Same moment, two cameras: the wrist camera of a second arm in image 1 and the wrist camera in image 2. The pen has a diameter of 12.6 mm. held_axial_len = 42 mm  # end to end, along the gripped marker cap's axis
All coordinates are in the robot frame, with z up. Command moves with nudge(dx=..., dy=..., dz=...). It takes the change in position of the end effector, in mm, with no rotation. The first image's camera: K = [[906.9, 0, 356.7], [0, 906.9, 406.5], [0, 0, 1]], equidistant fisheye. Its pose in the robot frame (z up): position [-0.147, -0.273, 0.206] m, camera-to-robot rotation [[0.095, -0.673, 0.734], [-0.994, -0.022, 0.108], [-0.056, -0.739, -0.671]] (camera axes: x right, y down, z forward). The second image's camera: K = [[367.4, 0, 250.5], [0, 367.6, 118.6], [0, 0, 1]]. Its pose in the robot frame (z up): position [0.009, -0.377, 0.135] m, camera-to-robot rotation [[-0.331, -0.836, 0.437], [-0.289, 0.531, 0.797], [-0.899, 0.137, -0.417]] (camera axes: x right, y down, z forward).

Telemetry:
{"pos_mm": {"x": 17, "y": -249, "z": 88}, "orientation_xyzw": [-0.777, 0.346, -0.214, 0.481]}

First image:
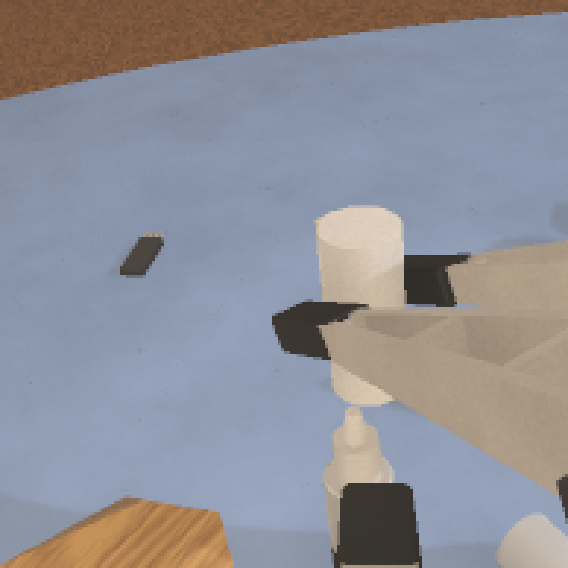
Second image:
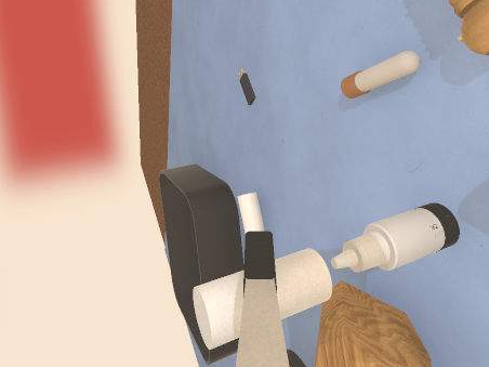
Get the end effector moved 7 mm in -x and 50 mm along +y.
nudge(dx=-7, dy=50, dz=0)
